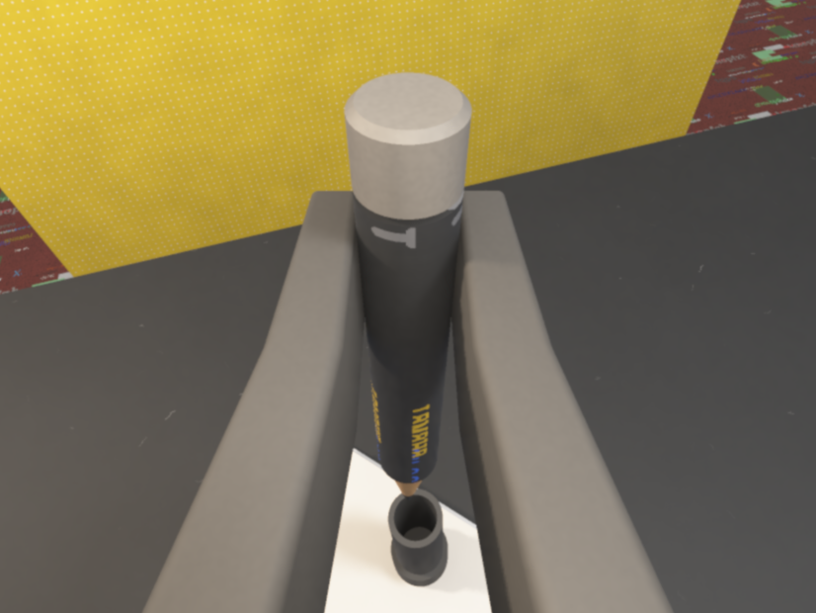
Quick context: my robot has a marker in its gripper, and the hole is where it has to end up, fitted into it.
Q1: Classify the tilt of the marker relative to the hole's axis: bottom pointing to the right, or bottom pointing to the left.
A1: left
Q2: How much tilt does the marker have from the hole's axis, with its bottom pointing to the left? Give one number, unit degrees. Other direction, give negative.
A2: +3
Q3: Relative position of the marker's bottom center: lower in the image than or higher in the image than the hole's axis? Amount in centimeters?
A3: 0.63 cm lower
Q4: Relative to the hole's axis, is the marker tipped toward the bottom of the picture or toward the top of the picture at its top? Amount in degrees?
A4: 1° up
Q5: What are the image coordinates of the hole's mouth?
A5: (415,517)
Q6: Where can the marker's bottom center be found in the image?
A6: (408,497)
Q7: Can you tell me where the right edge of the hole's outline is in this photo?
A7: (437,516)
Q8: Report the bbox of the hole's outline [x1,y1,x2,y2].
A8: [393, 494, 436, 540]
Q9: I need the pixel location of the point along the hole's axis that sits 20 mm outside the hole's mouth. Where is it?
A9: (412,497)
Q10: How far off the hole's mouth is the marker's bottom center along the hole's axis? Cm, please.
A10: 4.01 cm
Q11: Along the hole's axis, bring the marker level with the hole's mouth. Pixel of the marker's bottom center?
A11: (414,537)
